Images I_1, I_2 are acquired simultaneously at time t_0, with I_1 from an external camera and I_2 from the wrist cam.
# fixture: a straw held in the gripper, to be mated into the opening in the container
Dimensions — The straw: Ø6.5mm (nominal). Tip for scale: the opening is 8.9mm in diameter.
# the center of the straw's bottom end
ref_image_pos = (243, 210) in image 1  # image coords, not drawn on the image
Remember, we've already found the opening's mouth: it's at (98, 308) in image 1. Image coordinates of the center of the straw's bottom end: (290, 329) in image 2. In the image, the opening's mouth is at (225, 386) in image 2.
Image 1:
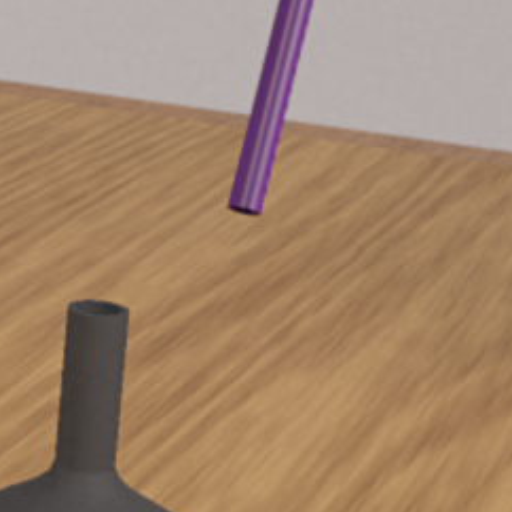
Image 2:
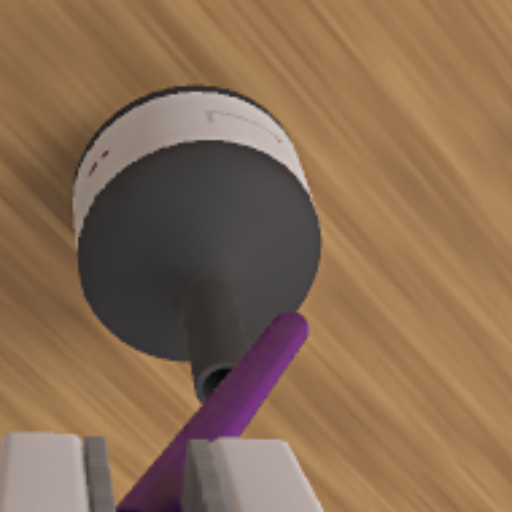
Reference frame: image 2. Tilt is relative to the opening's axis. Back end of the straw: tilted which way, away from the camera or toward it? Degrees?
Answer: Toward the camera, 25.9°
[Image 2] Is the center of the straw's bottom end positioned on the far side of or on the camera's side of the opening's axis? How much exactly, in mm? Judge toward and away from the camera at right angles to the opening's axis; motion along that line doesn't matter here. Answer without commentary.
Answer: camera's side, 22.3 mm
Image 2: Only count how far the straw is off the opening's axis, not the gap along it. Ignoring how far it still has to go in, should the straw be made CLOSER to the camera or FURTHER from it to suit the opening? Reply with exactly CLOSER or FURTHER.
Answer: FURTHER
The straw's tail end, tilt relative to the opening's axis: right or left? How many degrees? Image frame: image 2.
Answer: left, 10.5°
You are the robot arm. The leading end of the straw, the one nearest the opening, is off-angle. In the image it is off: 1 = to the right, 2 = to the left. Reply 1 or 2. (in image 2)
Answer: 1
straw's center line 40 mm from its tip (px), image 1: (292, 14)
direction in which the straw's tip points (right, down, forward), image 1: [-0.28, 0.94, -0.19]
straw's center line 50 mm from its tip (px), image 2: (245, 388)
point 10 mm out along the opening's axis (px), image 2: (231, 416)
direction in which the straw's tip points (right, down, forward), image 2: [0.33, -0.27, 0.90]
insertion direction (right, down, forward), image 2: [0.03, -0.63, 0.78]
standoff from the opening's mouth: 19.8 mm
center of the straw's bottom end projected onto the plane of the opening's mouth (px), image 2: (273, 271)
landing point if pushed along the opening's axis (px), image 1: (233, 311)
